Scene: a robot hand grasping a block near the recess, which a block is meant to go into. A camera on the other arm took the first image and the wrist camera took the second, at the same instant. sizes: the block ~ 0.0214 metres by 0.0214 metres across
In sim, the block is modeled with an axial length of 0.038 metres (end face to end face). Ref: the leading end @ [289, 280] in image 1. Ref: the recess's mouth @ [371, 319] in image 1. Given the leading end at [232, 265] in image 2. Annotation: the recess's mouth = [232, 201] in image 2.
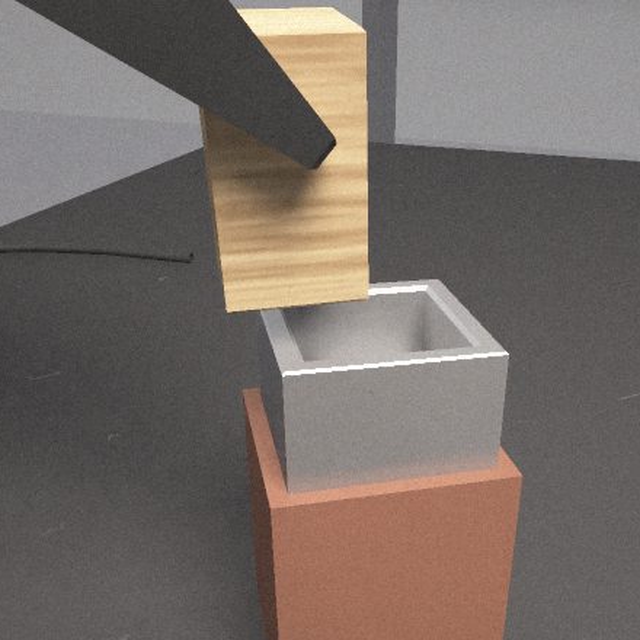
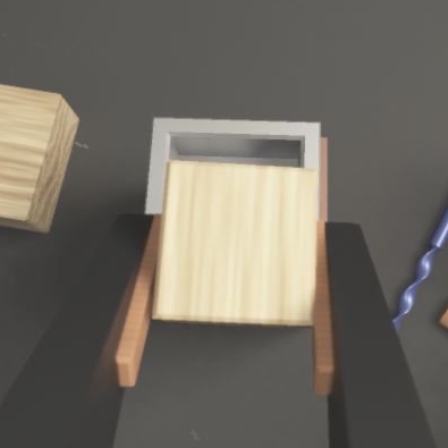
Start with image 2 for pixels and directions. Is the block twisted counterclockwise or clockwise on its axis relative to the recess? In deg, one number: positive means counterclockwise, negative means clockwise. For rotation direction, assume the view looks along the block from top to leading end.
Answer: -1
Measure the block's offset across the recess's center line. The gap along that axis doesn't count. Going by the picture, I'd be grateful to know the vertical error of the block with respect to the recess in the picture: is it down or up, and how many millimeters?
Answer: Down, 14.0 mm
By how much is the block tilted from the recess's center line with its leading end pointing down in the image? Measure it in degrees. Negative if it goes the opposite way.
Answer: -2
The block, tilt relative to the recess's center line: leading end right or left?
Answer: Left
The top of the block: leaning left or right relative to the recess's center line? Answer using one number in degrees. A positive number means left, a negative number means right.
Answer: -4
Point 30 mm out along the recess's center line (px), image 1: [373, 134]
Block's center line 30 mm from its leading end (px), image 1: [275, 81]
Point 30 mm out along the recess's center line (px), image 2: [225, 162]
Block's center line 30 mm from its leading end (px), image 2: [236, 247]
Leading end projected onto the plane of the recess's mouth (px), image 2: [234, 271]
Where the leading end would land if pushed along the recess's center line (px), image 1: [291, 327]
